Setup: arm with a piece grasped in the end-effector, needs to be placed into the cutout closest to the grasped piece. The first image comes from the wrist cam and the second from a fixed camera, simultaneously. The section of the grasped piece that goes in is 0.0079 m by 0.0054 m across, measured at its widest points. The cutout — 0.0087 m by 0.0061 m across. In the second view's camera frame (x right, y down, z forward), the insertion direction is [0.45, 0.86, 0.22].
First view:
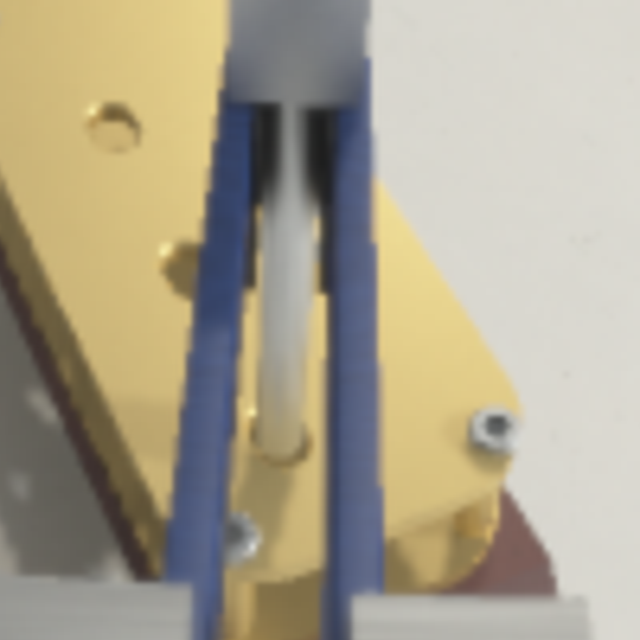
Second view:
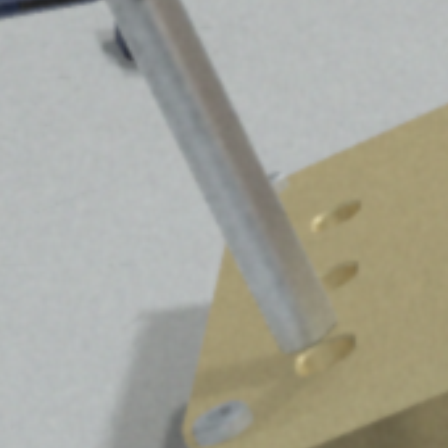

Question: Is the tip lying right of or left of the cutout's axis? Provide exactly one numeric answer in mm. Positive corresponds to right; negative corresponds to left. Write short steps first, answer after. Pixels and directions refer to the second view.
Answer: Tip at (311, 338), cutout at (325, 354)
Gap along the axis ≈ 2.5 mm
Pushed straight in, it lands at (321, 358)
Its miss has a component of 5.4 px left
Scale that way ≈ 9.53 px/mm
Offset = 5.4 / 9.53 = 0.6 mm
Answer: -0.6
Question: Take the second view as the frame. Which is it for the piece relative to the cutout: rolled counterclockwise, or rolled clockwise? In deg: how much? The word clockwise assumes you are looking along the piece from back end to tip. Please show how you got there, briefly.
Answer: Across its tip, its midline runs from (294, 342) to (327, 333)
Matched to the cutout, that would run from (292, 346) to (330, 329)
So it's rolled about 27° clockwise
Answer: 27° clockwise
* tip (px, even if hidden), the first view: (279, 430)
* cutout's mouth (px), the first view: (279, 434)
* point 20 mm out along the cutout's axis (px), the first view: (283, 334)
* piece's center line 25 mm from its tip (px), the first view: (285, 300)
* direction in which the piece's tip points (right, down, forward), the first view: [-0.04, 0.64, 0.76]
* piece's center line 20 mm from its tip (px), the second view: (228, 171)
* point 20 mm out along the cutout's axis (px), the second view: (243, 188)
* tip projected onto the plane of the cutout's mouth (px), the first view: (279, 441)
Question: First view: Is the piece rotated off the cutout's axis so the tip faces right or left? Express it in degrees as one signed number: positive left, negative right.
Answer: 0
